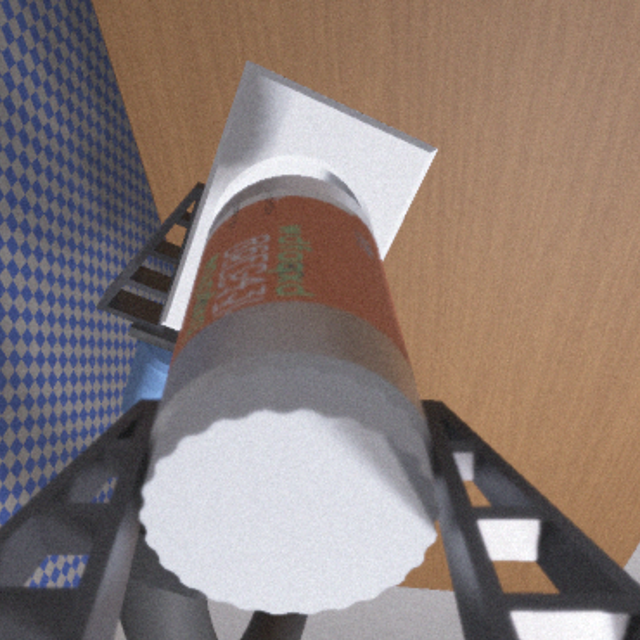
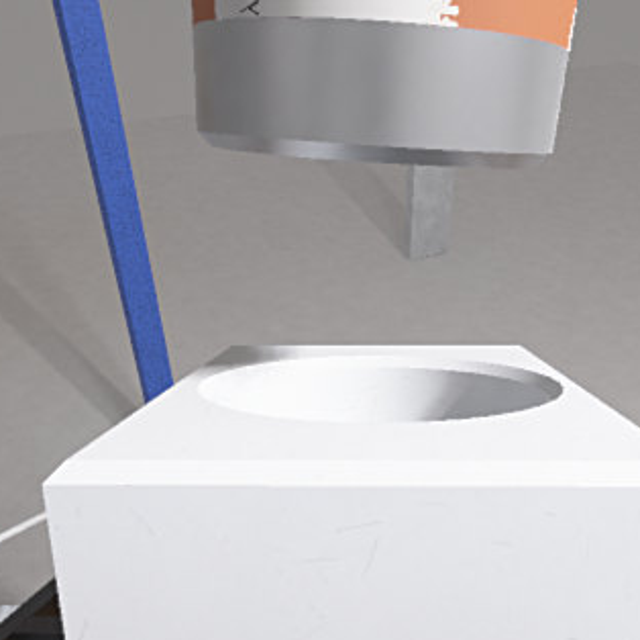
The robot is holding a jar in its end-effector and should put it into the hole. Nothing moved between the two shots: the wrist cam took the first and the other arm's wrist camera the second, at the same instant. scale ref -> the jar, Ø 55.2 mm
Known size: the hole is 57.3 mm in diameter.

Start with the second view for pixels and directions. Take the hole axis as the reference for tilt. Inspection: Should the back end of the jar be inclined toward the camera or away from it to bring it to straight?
The back end should be inclined 8° away from the camera.
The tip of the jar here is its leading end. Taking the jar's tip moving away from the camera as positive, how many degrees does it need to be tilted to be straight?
-8°
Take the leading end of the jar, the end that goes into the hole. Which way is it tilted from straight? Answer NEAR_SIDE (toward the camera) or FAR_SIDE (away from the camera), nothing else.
FAR_SIDE
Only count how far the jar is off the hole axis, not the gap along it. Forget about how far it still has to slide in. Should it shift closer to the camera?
Yes
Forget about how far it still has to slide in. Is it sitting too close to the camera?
No
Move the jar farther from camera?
No
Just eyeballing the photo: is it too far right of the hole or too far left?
It's too far left.
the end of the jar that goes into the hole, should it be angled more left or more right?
right
